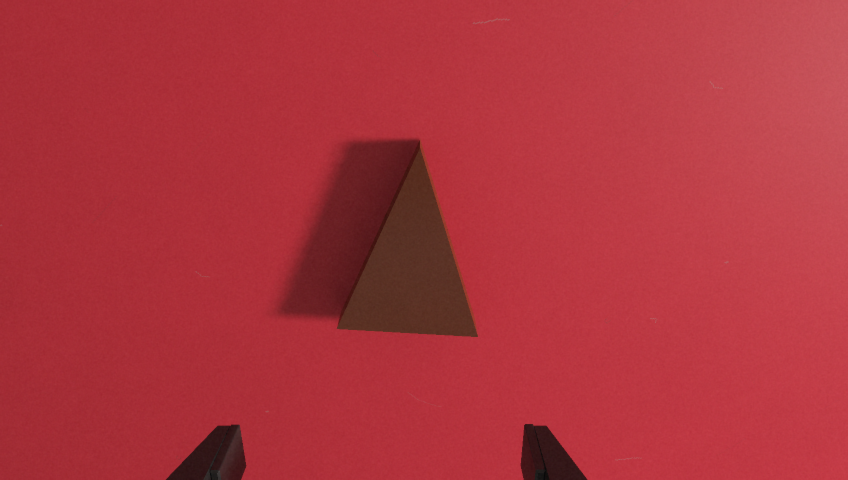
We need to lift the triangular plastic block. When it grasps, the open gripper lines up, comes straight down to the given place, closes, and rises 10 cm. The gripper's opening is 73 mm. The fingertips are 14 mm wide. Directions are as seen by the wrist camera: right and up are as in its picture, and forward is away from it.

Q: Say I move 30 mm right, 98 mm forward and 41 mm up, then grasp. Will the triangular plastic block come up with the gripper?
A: No.
